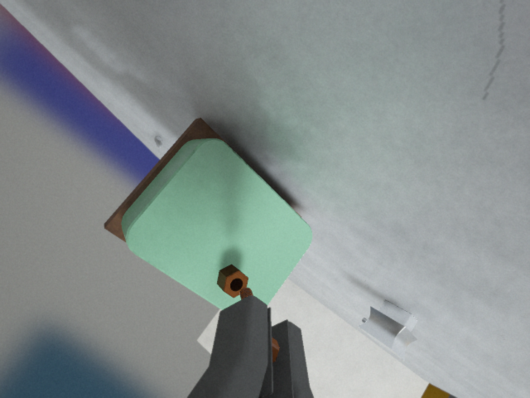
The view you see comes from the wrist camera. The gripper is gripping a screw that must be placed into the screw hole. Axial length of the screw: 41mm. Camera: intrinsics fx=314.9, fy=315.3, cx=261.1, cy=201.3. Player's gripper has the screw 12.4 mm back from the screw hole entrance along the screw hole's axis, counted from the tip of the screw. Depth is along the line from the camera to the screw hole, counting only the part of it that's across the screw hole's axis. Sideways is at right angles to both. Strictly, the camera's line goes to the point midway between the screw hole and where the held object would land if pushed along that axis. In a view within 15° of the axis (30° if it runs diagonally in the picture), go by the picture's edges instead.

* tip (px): (245,292)
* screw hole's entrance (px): (236,284)
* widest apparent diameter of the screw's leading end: 13 px
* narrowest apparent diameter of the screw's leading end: 11 px
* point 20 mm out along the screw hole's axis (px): (254,301)
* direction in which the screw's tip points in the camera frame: [-0.21, -0.24, 0.95]
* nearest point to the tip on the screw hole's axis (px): (246,294)
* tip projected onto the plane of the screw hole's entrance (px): (235,282)

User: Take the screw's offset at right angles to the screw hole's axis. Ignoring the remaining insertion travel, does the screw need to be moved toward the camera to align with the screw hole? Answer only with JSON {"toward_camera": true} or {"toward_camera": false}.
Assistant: {"toward_camera": false}

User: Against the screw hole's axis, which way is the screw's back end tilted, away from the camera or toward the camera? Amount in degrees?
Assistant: Unclear from this view: somewhere between 13 degrees toward and 23 degrees away. I'd look again from closer, or from another side.

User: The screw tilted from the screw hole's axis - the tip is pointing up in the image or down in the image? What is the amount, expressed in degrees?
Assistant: Can't tell exactly from this view: probably between 28 degrees up and 6 degrees down. A closer look or another angle would help.
